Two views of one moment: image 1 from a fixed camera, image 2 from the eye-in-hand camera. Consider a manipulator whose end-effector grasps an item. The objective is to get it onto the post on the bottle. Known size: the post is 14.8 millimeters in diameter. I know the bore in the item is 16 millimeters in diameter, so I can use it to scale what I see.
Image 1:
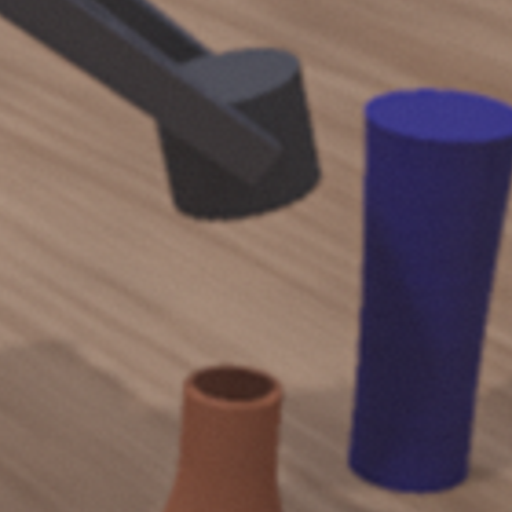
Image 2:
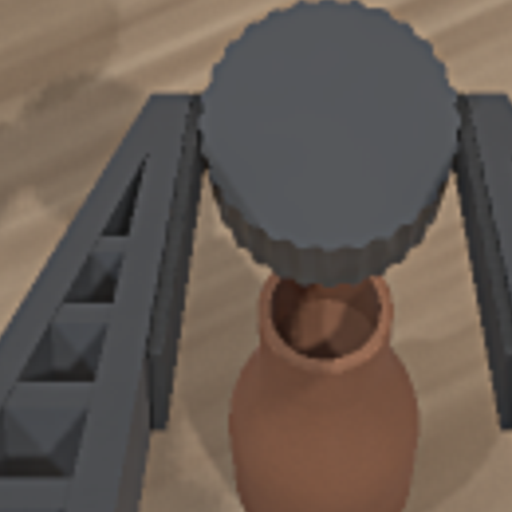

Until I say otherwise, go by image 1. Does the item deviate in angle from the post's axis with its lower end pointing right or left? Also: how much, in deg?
Right, 14°
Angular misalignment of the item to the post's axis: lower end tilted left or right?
Right
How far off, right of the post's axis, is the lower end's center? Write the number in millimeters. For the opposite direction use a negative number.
0.0
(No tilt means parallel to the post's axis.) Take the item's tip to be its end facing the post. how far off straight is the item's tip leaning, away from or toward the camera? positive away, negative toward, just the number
+3°
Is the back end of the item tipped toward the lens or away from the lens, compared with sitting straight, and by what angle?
Toward the lens, 3°
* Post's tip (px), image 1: [233, 384]
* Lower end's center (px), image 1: [247, 189]
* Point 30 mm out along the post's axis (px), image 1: [246, 196]
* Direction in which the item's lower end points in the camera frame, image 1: [0.23, 0.88, 0.41]
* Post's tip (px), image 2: [325, 307]
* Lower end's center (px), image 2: [328, 171]
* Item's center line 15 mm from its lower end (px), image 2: [329, 129]
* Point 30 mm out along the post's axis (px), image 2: [327, 177]
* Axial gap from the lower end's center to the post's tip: 31.1 mm
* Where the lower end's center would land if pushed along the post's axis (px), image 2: [326, 308]
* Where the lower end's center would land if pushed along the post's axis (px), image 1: [233, 385]
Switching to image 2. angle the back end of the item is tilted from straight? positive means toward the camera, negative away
+15°
